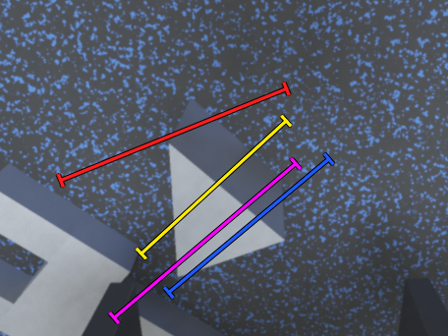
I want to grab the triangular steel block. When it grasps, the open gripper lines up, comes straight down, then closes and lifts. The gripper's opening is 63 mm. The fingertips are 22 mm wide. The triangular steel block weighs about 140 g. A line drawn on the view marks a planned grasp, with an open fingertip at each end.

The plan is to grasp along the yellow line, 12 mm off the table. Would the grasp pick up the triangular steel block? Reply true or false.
true
